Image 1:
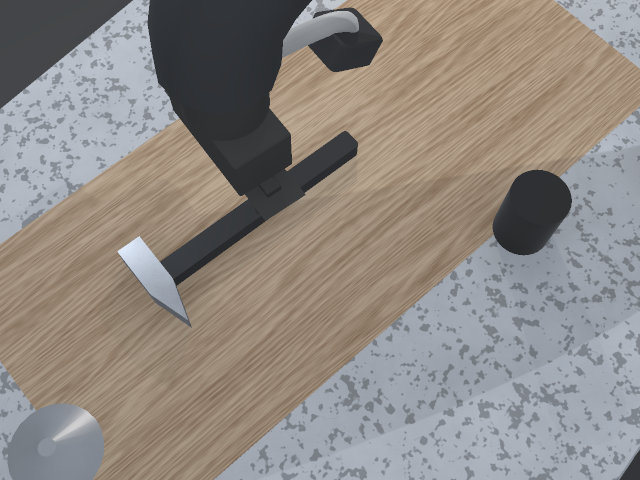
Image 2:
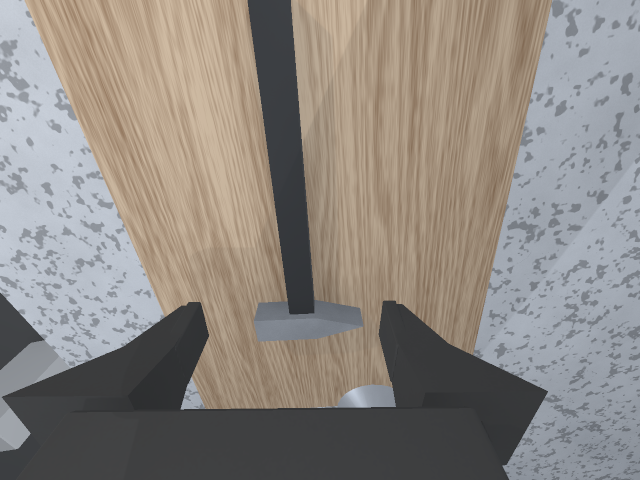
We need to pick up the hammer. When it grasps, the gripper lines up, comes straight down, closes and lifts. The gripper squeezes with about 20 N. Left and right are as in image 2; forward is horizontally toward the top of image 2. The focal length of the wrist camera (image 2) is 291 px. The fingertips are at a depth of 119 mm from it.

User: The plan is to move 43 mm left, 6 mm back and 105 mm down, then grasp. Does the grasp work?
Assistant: No.

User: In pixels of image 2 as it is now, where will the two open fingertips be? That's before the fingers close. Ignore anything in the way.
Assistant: [196, 224] and [293, 224]

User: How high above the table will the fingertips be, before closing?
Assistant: 8 mm

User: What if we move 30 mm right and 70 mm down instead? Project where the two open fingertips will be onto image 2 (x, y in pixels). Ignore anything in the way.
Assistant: [292, 238] and [406, 238]

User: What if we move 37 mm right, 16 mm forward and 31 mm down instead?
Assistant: [300, 247] and [448, 246]

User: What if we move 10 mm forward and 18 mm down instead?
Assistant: [215, 274] and [374, 273]

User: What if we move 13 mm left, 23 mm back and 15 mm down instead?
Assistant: [199, 333] and [344, 331]
